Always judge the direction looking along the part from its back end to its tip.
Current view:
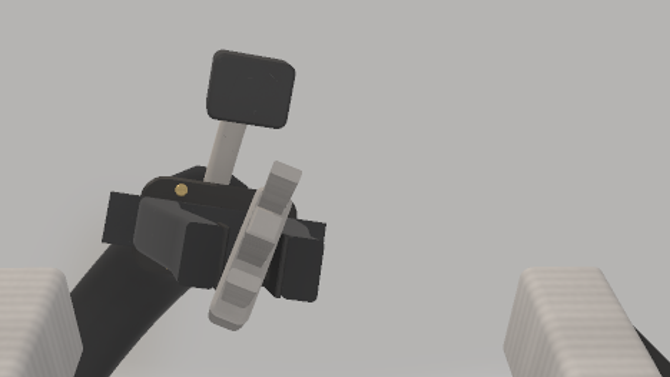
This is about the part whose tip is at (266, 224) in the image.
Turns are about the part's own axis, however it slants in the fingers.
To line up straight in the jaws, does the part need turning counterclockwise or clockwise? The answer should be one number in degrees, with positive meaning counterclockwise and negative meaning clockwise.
-14
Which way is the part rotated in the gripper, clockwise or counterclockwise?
counterclockwise
